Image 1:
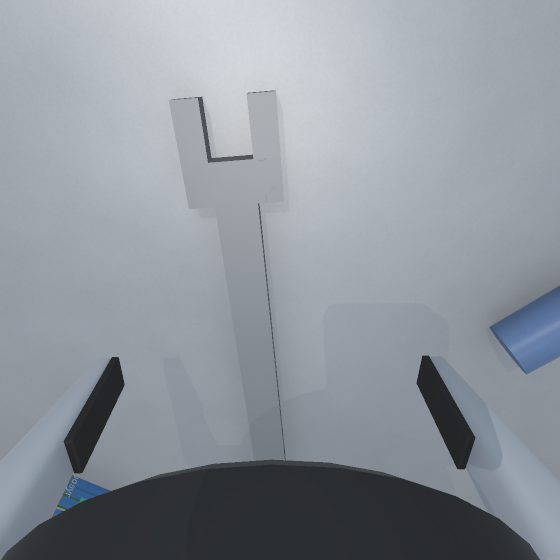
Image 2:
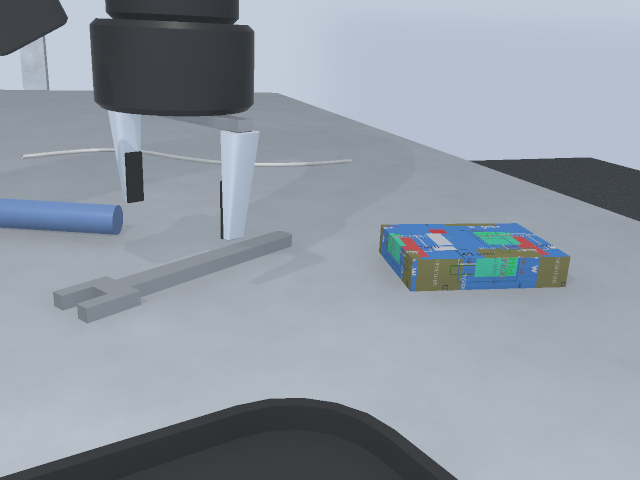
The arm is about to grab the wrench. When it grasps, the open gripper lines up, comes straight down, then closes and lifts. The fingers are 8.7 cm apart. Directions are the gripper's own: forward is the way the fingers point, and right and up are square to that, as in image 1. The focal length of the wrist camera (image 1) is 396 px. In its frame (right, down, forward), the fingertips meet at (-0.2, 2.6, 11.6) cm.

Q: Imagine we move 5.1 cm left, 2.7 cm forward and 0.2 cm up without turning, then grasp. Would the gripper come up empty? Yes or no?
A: Yes

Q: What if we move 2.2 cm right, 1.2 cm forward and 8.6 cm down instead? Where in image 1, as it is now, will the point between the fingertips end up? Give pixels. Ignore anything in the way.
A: (324, 511)

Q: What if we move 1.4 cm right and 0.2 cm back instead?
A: (320, 373)

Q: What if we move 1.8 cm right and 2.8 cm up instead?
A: (339, 284)

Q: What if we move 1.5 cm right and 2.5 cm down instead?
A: (319, 430)

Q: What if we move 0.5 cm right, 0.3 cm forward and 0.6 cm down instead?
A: (286, 376)
